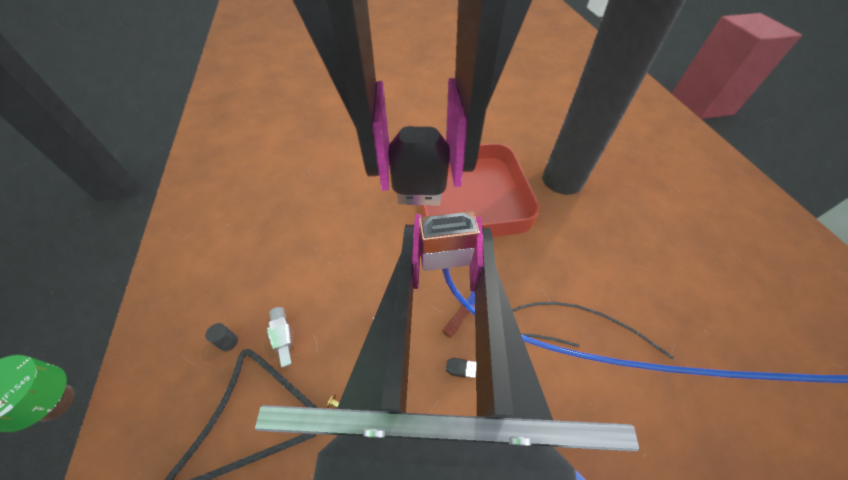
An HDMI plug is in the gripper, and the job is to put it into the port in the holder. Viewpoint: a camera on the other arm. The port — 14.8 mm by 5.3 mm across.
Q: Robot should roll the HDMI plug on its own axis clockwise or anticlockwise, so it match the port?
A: anticlockwise
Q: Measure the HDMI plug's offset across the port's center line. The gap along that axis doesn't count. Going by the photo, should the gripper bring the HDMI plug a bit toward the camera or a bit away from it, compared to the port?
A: A bit toward the camera, 8.6 mm.
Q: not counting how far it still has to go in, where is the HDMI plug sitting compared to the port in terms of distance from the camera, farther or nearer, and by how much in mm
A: farther, 8.6 mm
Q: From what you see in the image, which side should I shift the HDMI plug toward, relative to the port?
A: The right
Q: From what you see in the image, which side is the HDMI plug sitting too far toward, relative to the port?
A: The left
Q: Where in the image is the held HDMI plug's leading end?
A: [419, 199]
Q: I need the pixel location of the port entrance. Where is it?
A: [449, 224]
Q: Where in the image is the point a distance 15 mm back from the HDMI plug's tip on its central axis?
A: [419, 170]
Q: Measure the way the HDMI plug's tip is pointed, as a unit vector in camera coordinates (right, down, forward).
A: [-0.01, 0.48, 0.88]
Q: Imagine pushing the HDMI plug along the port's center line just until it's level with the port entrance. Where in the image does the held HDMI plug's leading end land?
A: [419, 201]
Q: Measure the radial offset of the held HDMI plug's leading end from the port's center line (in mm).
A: 13.4
